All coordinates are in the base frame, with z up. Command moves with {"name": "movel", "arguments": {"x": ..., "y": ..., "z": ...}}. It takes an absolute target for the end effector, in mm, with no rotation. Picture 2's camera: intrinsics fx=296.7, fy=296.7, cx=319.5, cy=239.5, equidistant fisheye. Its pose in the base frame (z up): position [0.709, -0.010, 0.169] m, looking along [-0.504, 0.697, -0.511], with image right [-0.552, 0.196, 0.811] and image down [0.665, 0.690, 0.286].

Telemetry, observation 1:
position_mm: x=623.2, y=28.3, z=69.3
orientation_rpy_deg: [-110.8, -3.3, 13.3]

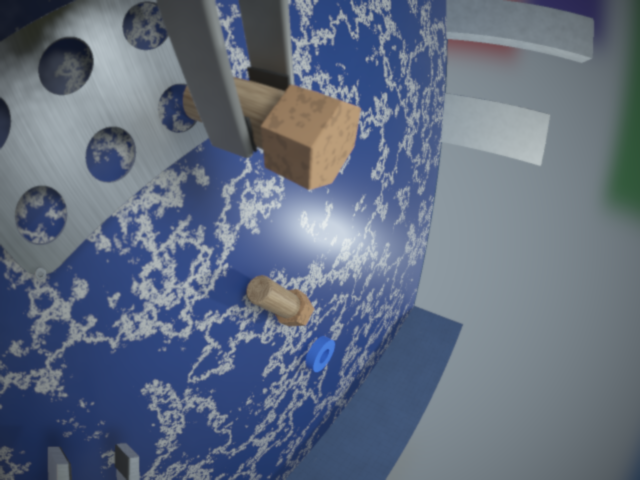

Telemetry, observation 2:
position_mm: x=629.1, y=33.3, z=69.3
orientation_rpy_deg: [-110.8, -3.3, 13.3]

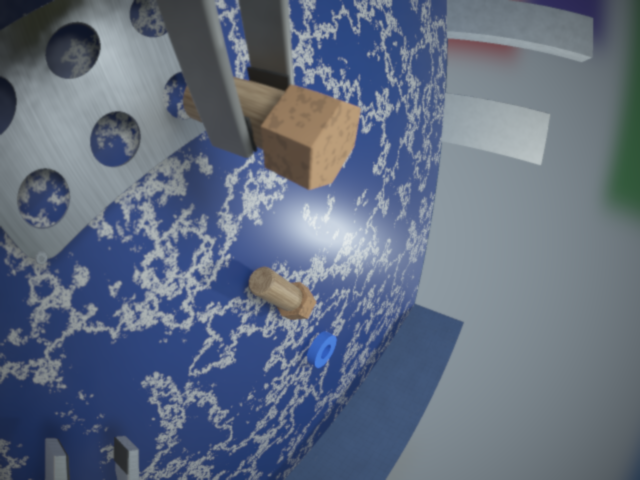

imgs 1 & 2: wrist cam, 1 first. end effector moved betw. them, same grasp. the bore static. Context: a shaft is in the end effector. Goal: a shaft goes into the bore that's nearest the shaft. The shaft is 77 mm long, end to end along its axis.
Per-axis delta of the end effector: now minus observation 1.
x=5.9, y=5.0, z=0.0
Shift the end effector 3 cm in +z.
{"name": "movel", "arguments": {"x": 629.1, "y": 33.3, "z": 99.3}}
